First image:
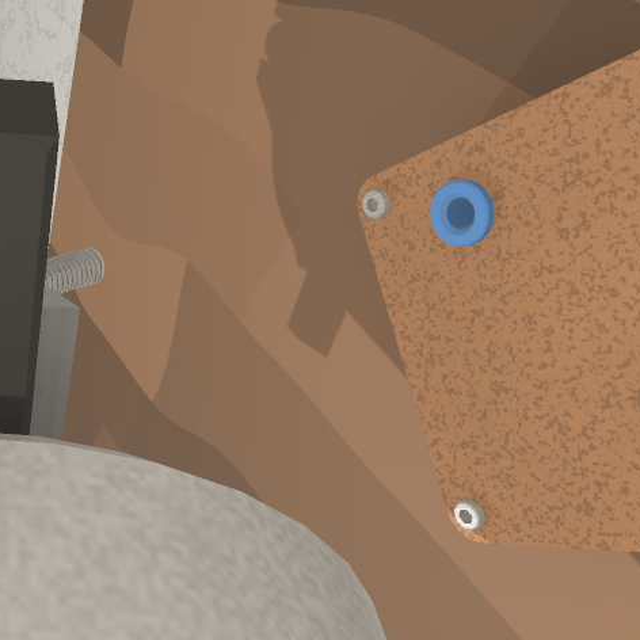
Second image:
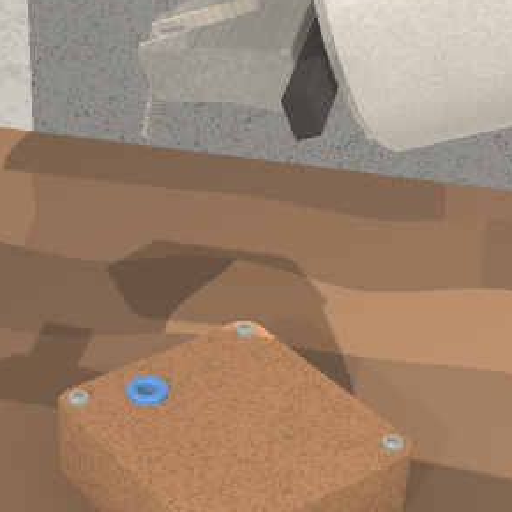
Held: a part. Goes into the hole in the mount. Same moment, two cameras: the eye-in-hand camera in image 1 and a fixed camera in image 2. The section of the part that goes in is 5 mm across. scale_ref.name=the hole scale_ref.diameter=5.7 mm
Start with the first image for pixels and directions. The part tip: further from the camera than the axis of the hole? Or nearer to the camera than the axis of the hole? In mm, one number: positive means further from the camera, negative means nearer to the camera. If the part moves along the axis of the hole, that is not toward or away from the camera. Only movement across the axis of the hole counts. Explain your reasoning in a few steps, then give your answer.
The first image: tip at (93, 264), hole at (457, 214)
The second image: tip at (150, 135), hole at (147, 387)
Let g be the gap along the axis, d the offset away from the first image's camera, and s the offset downward in the first image
s ≈ -3.0 mm
In the first image it looks 44.4 mm out along the axis: 0.62 g + 0.79 d + 0.01 s = 44.4
In the second image it looks 60.3 mm out along the axis: 0.8 g - 0.28 d - 0.54 s = 60.3
Solving: g = 73.0 mm, d = -1.0 mm
=> -1.0
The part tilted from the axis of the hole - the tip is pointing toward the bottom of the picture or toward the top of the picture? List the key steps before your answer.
Tip at (93, 264)
10 mm back along its center line: (33, 281)
If it were straight, that would be at (27, 277)
The difference has a component of 5.9 px toward the bottom of the picture
At about 7.79 px/mm, that's 5.9 / 7.79 = 0.8 mm
Its tail end leans asin(0.8 / 10) = 5° that way, so its tip points toward the top of the picture
=> Up
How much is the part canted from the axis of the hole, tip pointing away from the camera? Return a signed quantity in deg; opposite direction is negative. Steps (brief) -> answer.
Tip at (93, 264)
10 mm back along its center line: (33, 281)
If it were straight, that would be at (27, 277)
The difference has a component of 4.5 px nearer to the camera
At about 3.15 px/mm, that's 4.5 / 3.15 = 1.4 mm
Its tail end leans asin(1.4 / 10) = 8° that way, so its tip points further from the camera
=> 8
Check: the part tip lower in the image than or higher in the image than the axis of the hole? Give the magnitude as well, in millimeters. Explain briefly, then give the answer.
Tip at (93, 264), hole at (457, 214)
Gap along the axis ≈ 73.4 mm
Pushed straight in, it lands at (459, 196)
Its miss has a component of 17.0 px toward the top of the picture
Scale that way ≈ 5.75 px/mm
Offset = 17.0 / 5.75 = 3.0 mm
=> 3.0 mm higher
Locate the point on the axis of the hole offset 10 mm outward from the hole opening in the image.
(417, 222)
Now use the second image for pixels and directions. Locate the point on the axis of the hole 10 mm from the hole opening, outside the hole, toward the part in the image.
(147, 357)
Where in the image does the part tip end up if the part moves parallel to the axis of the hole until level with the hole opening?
(145, 380)
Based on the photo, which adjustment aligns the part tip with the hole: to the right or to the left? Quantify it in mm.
0.4 mm right
